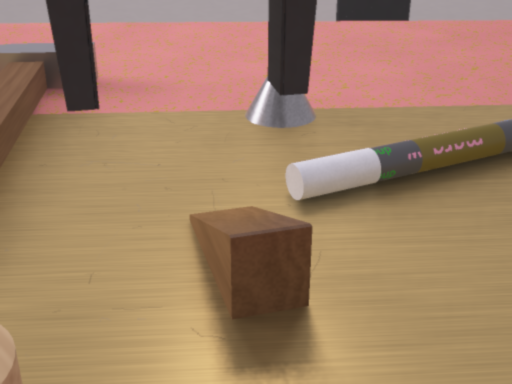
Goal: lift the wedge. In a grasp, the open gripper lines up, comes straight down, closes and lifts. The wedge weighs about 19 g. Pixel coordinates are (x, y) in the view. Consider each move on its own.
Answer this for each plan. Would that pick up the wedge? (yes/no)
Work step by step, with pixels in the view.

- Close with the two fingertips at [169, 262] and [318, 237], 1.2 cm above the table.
Way in: clear.
The fingers overlap it by 1.4 cm from their tips.
Width at the pads: 2.6 cm
Once gripped, the pads press on it head-on.
Weight: about 19 g
Center of mass: [250, 247], 0.3 cm horizontally from the middle of where it's gripped
The pads can hold that.
Answer: yes

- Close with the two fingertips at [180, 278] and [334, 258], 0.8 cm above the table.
Way in: clear.
The fingers overlap it by 2.1 cm from their tips.
Width at the pads: 2.7 cm
Once gripped, the pads press on it head-on.
Weight: about 19 g
Center of mass: [250, 247], 1.0 cm horizontally from the middle of where it's gripped
The pads can hold that.
Answer: yes

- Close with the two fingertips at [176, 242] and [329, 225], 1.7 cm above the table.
Way in: clear.
The fingers overlap it by 0.8 cm from their tips.
Width at the pads: 2.7 cm
Once gripped, the pads press on it head-on.
Weight: about 19 g
Center of mass: [250, 247], 0.2 cm horizontally from the middle of where it's gripped
The pads can hold that.
Answer: yes
